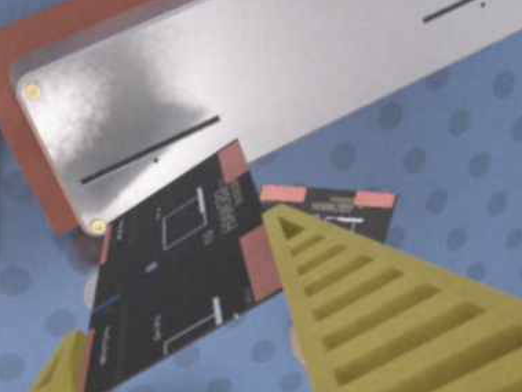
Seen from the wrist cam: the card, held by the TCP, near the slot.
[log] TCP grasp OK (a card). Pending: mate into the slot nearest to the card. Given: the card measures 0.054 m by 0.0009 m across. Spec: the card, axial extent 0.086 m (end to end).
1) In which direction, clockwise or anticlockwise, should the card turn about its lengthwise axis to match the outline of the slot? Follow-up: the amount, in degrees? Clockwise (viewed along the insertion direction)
Clockwise, 15.2°
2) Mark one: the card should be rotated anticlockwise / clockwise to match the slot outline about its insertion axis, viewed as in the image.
clockwise
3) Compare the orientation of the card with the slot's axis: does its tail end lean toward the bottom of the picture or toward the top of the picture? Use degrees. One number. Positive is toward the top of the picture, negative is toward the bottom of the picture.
-4.9
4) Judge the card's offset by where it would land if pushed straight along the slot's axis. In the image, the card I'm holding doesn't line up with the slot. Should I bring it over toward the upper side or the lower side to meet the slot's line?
upper
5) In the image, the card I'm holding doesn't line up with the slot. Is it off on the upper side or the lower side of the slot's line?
lower
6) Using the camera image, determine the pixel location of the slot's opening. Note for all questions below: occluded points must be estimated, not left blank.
(151, 150)
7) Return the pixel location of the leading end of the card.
(170, 182)
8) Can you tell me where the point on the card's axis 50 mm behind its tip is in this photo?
(174, 258)
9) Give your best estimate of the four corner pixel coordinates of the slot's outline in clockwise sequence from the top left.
(80, 180), (218, 115), (220, 121), (83, 186)
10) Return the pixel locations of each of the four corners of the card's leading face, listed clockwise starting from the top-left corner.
(110, 220), (233, 139), (234, 141), (112, 222)
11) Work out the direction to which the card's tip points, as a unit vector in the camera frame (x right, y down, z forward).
[-0.02, -0.41, 0.91]
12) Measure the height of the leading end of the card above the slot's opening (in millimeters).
15.8 mm
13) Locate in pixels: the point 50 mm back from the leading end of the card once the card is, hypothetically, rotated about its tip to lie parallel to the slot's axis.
(229, 240)
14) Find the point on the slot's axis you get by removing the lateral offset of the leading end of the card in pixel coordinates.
(164, 162)
